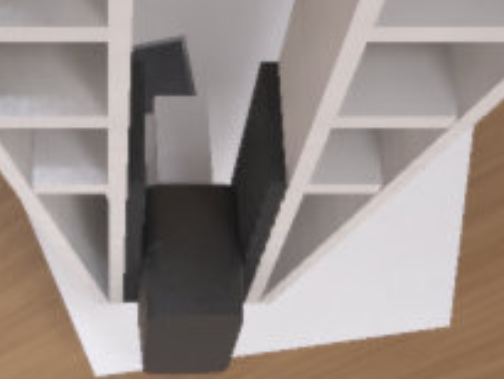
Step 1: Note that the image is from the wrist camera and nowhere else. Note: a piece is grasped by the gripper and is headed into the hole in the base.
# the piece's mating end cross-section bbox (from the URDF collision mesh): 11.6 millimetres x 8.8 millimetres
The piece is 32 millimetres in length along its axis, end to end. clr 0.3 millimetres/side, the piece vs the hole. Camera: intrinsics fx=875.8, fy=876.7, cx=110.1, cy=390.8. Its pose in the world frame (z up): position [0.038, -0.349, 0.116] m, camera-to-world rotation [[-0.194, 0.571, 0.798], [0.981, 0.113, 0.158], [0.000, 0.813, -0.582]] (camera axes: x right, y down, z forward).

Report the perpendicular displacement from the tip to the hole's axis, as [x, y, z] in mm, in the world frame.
[-3.4, -2.8, 0.0]
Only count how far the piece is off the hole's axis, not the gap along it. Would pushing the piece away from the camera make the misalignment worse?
Yes
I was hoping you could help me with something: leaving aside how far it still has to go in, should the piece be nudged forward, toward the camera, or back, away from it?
forward
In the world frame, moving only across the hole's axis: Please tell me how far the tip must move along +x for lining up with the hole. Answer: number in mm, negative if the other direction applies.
-3
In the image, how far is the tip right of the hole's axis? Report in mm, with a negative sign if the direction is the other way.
+2
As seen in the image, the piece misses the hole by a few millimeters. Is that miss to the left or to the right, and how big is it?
To the right, 2 mm
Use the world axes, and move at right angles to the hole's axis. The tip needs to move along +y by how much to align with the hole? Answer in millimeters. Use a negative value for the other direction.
-3
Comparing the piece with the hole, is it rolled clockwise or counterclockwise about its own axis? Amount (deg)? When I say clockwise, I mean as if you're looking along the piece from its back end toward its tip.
Clockwise, 13 deg
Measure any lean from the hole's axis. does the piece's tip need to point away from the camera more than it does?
yes
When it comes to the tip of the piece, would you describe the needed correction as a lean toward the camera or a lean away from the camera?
Away
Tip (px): [177, 124]
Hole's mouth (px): [162, 86]
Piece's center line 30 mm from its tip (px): [189, 329]
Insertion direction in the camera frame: [0.00, -0.81, 0.58]
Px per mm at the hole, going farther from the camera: 6.6
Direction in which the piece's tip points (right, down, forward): [-0.02, -0.93, 0.36]
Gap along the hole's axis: 3 mm
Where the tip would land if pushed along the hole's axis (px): [176, 110]
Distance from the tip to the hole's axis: 4 mm
